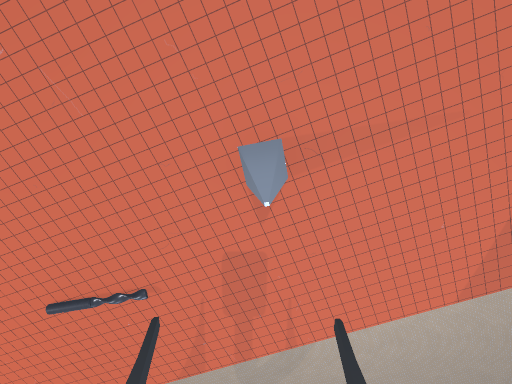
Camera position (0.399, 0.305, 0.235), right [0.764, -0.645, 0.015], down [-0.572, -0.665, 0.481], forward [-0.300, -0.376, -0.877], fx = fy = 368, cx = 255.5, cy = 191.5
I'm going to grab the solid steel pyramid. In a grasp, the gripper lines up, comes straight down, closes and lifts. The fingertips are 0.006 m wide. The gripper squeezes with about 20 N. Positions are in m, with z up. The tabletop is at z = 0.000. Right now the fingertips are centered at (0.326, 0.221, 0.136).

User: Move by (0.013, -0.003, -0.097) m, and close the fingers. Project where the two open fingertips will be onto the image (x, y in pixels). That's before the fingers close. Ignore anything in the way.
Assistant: (211, 187) and (321, 189)

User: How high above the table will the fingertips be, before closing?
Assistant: 0.039 m

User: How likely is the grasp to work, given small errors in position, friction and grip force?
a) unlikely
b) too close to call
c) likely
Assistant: c

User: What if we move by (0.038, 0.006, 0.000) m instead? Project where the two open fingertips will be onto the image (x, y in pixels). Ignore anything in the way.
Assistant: (223, 260) and (416, 262)

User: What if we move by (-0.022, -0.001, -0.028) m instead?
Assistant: (142, 297) and (286, 298)

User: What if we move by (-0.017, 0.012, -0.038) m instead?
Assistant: (133, 261) and (275, 263)

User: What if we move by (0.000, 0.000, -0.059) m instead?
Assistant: (183, 231) and (311, 233)
